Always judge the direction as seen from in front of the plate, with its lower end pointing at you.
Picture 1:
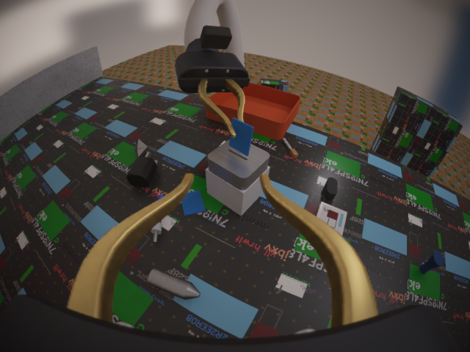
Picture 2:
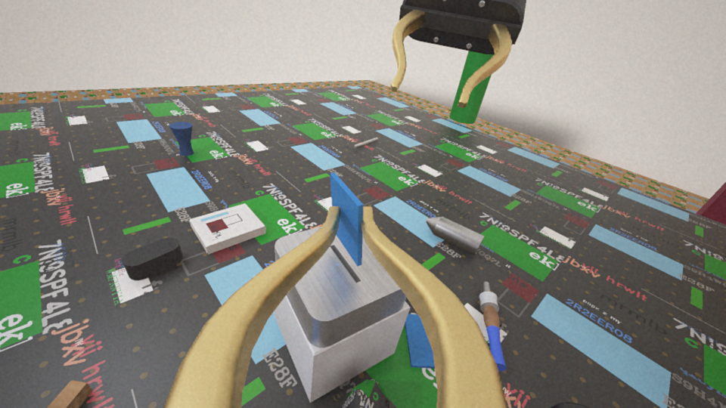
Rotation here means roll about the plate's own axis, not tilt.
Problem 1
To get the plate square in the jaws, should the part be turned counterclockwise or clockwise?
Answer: Counterclockwise
